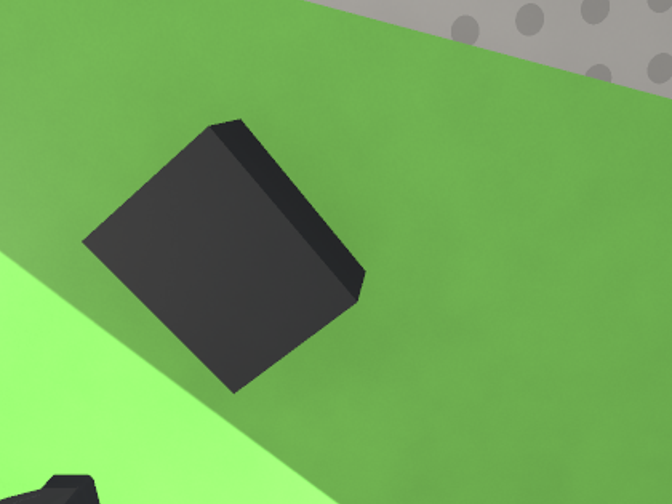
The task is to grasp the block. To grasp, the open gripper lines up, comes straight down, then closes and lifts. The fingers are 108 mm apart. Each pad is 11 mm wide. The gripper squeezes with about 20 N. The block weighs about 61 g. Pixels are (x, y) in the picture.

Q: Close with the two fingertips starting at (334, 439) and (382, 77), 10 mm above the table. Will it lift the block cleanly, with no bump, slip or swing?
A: No.
